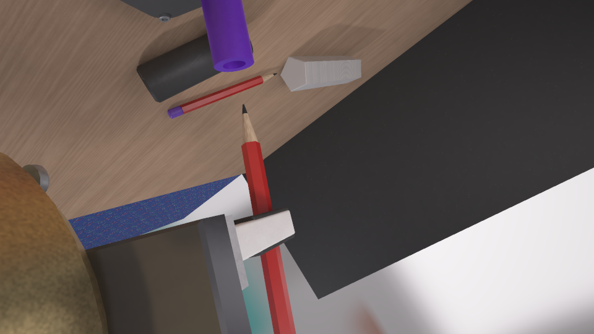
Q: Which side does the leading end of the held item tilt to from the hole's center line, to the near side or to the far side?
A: Far side

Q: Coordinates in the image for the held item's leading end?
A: [243, 104]

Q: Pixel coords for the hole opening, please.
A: [234, 65]

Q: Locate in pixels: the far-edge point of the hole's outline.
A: [235, 68]

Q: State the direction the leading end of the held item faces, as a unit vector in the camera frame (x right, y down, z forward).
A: [-0.20, -0.95, 0.24]

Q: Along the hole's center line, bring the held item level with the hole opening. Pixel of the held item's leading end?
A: [235, 64]

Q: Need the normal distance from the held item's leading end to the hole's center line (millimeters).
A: 0.6
